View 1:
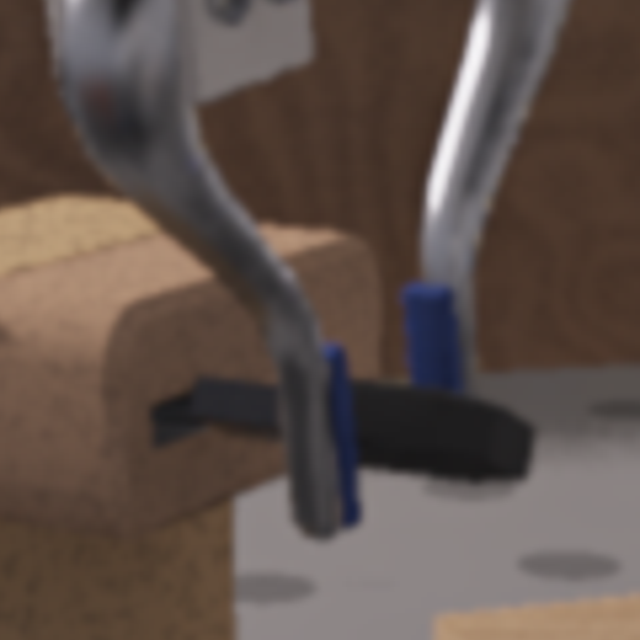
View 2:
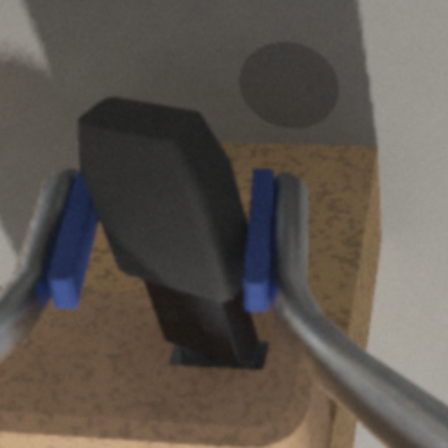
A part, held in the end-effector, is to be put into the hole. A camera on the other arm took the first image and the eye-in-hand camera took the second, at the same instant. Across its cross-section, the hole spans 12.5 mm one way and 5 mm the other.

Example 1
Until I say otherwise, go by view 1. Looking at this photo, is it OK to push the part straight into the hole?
No. Swing the part's back end 6 degrees closer to the camera, pivoting on its tip. Turn it 23 degrees counterclockwise, as seen from its back end. Shift the part 1.5 mm down in the image. Then push it straight in.
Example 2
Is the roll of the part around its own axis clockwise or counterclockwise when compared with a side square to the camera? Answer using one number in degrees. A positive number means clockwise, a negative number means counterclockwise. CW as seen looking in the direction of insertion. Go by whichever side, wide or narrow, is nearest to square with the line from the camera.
8
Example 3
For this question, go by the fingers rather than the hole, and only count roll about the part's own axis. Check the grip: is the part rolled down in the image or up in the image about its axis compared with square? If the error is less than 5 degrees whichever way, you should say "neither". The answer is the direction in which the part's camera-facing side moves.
Up
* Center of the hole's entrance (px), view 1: (182, 416)
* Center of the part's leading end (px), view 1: (212, 405)
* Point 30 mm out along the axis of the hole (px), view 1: (437, 449)
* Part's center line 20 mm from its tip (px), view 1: (391, 428)
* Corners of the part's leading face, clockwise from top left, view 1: (194, 373), (237, 395), (230, 436), (186, 416)
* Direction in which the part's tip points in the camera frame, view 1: [-0.91, -0.14, 0.38]
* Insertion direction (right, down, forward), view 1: [-0.87, -0.14, 0.48]
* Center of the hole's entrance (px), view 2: (219, 353)
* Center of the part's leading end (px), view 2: (211, 342)
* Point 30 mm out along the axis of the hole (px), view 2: (182, 165)
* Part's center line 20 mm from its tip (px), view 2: (170, 215)
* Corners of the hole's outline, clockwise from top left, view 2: (177, 336), (270, 341), (263, 370), (167, 365)
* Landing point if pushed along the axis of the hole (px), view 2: (215, 362)
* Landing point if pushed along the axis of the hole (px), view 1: (182, 401)
